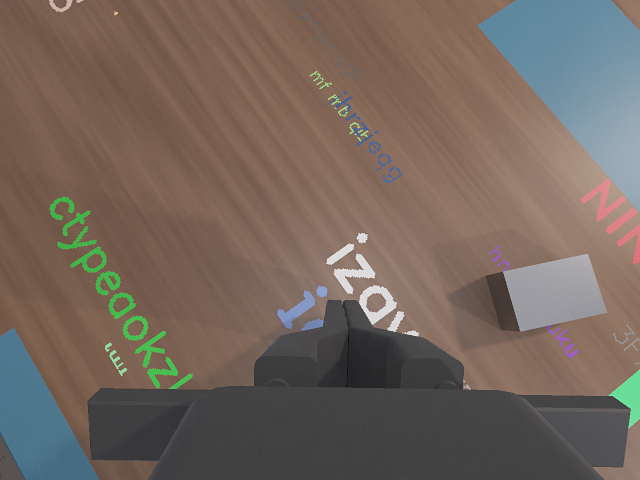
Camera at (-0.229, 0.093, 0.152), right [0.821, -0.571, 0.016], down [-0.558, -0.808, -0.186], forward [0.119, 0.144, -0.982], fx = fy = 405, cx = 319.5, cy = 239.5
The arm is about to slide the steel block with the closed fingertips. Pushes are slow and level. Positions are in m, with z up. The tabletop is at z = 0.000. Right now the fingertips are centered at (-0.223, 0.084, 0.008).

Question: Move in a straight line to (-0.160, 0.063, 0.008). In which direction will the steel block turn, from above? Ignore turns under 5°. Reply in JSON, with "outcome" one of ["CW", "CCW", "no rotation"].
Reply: {"outcome": "CW"}

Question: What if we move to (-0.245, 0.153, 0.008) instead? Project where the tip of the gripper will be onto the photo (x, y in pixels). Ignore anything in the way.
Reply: (183, 204)
